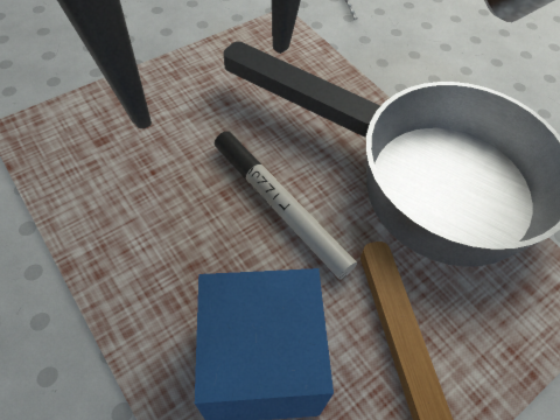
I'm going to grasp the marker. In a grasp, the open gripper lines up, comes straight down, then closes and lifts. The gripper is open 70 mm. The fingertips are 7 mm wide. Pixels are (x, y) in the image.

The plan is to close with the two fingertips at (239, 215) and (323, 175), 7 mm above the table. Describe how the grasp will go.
It's held firmly, and lifts cleanly.
